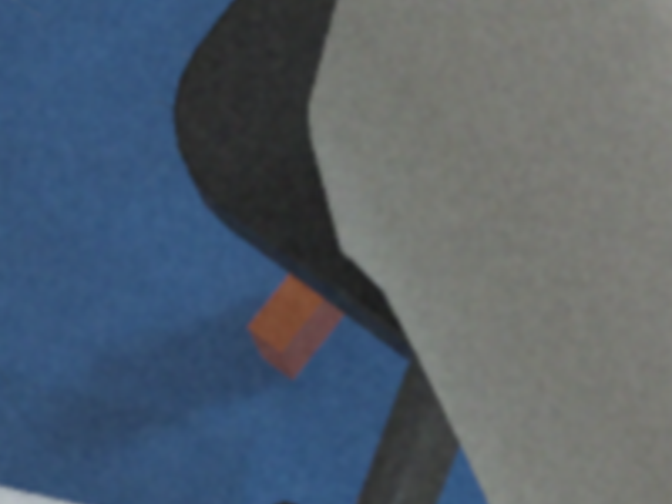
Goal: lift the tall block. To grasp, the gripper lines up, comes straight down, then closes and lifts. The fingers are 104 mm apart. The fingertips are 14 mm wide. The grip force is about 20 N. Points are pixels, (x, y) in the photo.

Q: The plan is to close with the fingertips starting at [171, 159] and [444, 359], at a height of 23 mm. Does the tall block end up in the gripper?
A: Yes.
